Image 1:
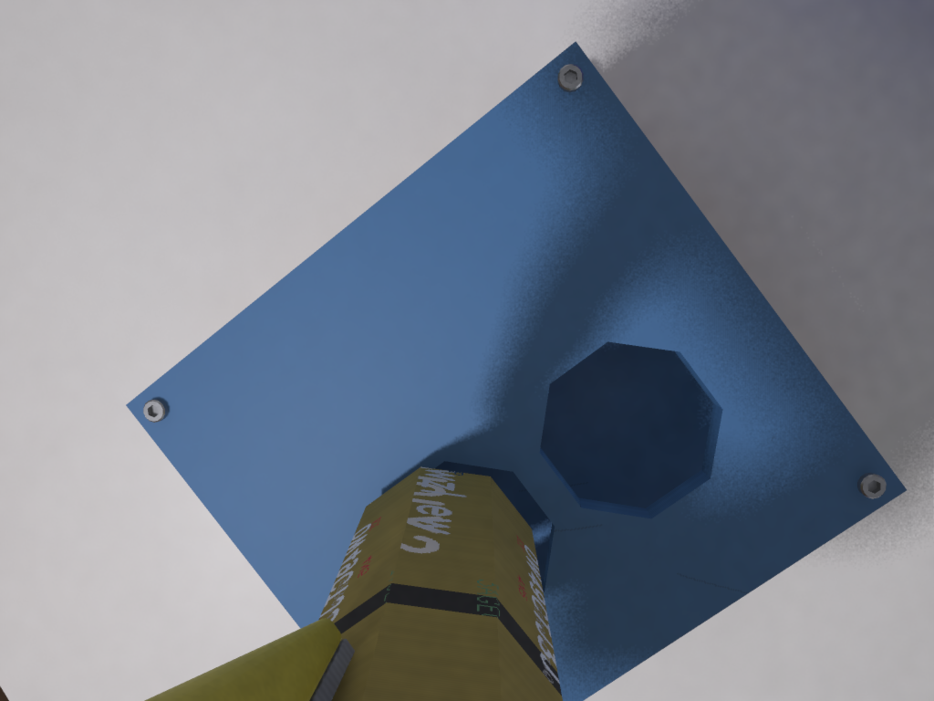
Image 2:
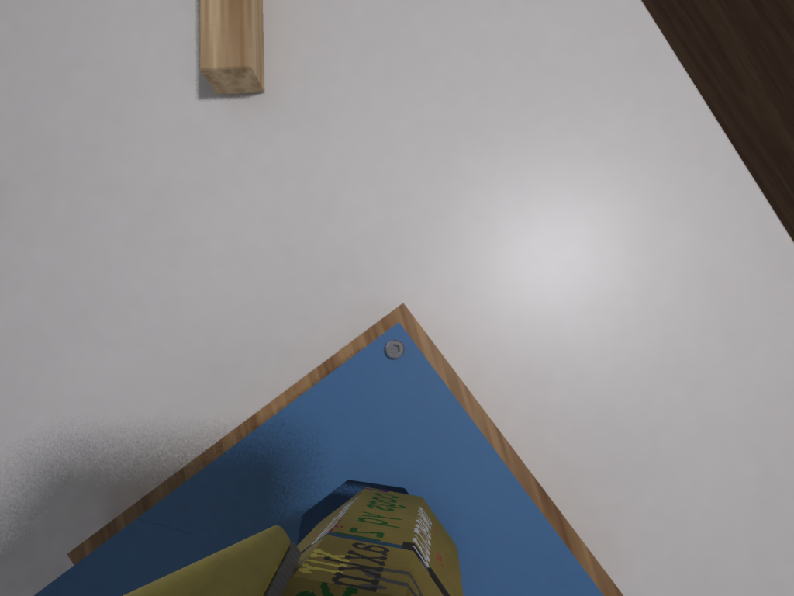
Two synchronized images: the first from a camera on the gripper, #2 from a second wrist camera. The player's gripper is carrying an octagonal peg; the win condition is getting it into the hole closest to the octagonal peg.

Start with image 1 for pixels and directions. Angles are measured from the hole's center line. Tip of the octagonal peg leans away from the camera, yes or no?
No
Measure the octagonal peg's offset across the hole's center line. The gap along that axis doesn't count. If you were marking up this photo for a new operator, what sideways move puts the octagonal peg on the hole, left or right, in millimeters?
Right, 4.9 mm
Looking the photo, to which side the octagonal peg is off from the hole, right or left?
Left
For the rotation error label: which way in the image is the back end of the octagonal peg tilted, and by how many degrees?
Right, 5°
